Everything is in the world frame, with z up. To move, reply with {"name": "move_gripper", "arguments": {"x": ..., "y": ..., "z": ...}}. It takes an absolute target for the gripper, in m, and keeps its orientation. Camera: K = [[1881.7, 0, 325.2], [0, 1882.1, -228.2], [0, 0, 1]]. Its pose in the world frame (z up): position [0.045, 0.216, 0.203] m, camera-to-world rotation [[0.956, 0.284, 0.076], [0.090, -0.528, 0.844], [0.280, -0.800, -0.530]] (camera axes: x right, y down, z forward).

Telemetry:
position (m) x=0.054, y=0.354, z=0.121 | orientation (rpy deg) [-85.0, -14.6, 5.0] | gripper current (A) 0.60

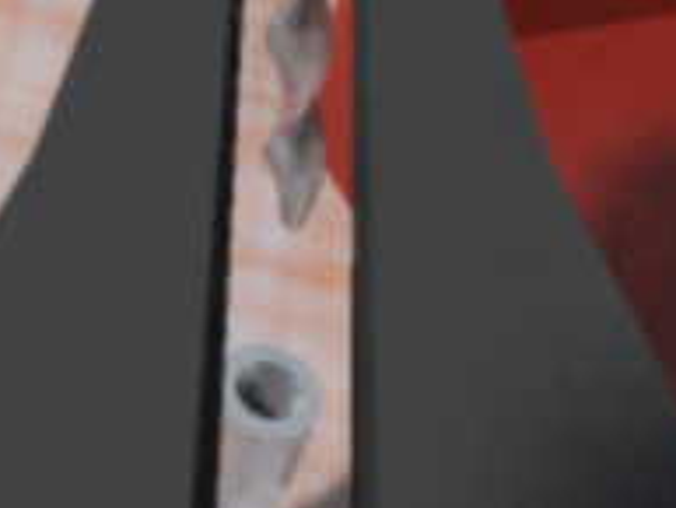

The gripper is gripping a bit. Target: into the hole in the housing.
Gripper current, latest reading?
0.60 A
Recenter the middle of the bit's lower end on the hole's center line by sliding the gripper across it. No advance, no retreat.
{"name": "move_gripper", "arguments": {"x": 0.056, "y": 0.339, "z": 0.121}}
